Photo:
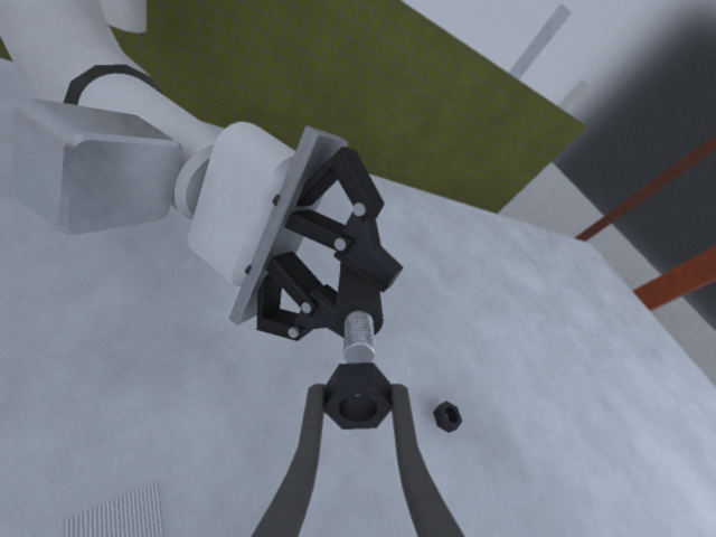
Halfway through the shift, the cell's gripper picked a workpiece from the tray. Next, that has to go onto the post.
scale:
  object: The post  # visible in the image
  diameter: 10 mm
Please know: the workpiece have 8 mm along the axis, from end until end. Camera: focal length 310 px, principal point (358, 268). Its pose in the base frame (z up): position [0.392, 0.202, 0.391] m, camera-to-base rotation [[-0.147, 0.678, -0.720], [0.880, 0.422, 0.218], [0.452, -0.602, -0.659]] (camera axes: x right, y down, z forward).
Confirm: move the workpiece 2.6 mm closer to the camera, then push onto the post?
Yes. It's already straight, so go ahead.

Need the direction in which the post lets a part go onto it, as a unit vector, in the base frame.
[-0.95, 0.00, -0.31]

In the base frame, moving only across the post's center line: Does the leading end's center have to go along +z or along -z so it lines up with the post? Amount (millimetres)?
+z, 2.4 mm

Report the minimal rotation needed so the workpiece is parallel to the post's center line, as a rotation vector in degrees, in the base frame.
[0, 0, 0]

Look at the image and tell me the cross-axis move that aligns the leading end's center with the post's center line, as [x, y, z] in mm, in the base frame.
[-0.8, -0.9, 2.4]

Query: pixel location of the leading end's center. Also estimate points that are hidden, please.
(357, 383)

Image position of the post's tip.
(359, 355)

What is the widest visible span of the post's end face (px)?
32 px

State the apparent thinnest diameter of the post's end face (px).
24 px

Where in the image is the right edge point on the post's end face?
(375, 355)

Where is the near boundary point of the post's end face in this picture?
(359, 343)

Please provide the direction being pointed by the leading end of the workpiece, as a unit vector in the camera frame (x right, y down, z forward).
[0.00, -0.46, 0.89]

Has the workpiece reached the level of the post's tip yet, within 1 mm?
No

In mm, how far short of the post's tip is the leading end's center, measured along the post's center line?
8.1 mm

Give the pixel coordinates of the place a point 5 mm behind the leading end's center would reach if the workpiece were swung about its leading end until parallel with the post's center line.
(357, 397)

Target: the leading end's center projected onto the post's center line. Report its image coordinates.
(359, 376)

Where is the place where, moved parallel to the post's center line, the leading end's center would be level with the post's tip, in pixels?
(357, 362)
